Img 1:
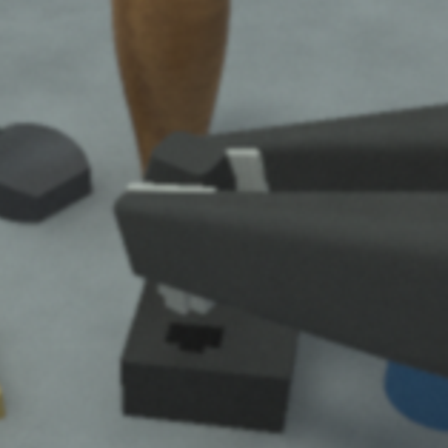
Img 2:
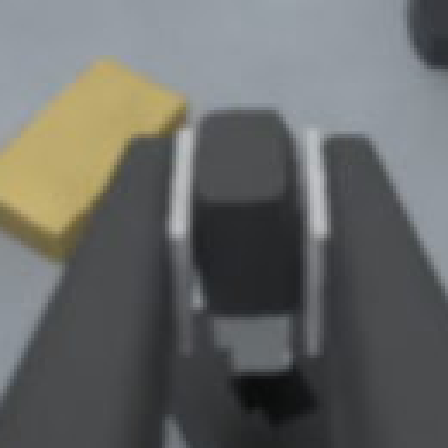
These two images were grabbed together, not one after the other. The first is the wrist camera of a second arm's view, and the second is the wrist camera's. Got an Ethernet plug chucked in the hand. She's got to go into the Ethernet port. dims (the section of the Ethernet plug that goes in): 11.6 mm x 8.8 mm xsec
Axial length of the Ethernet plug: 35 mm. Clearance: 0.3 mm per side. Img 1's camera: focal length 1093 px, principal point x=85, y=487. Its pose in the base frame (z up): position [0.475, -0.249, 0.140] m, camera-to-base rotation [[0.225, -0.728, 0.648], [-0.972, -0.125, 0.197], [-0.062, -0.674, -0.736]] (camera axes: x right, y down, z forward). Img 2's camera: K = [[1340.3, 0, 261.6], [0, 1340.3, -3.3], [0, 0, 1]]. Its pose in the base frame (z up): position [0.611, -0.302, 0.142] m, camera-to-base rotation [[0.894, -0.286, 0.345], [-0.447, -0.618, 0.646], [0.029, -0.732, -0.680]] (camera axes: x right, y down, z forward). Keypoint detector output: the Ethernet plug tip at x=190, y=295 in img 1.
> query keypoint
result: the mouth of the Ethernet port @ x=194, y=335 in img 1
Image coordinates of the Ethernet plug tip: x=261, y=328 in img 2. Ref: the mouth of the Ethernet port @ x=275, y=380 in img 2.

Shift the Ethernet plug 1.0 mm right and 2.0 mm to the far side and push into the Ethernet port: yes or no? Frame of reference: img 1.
No. Swing the Ethernet plug's upper end 5.8 degrees to the far side, pivoting on its tip. Turn it 26.1 degrees counterclockwise, as seen from its upper end. Then make that move, and guide it straight in.
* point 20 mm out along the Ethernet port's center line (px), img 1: x=195, y=258
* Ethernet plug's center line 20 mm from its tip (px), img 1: x=189, y=218
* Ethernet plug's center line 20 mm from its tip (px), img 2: x=250, y=236
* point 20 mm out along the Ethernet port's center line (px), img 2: x=281, y=290
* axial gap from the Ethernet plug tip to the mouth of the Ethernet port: 12.3 mm
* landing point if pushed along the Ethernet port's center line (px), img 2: x=258, y=382
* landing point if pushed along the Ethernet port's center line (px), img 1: x=190, y=340
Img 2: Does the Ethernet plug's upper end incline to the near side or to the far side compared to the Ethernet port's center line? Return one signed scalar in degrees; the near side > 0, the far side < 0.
3.0
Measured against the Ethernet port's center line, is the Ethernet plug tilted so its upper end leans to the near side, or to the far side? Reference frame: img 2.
near side
